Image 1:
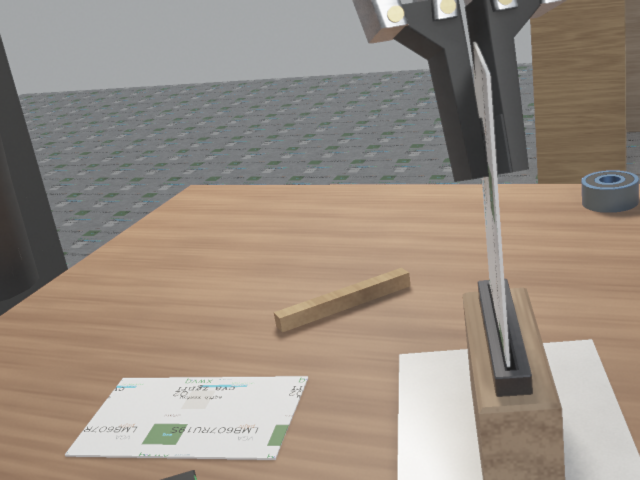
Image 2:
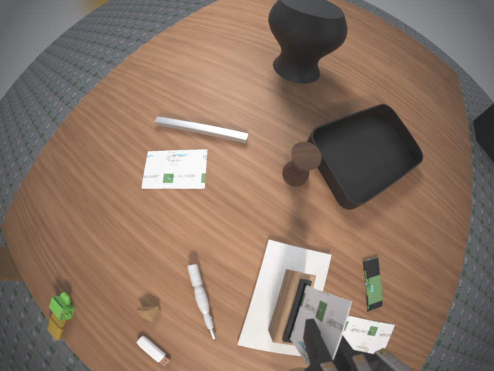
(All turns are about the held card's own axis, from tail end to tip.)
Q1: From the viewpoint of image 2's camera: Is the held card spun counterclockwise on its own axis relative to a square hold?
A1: no
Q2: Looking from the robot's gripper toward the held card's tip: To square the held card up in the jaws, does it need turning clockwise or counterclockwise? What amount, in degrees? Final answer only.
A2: counterclockwise, 16 degrees
